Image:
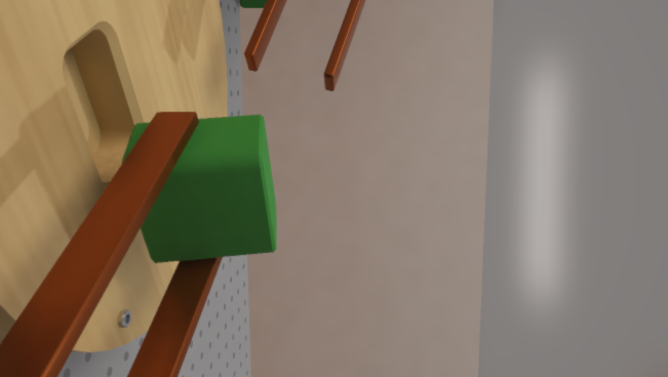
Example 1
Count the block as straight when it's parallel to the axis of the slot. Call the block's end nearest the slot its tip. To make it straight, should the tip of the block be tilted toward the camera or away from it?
The tip should be tilted 11° away from the camera.
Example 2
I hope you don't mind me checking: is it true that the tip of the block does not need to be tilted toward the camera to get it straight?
Yes
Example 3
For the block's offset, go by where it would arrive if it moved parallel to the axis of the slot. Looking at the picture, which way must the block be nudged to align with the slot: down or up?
Up
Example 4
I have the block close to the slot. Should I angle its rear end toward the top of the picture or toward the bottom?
Bottom
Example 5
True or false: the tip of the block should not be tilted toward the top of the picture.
False
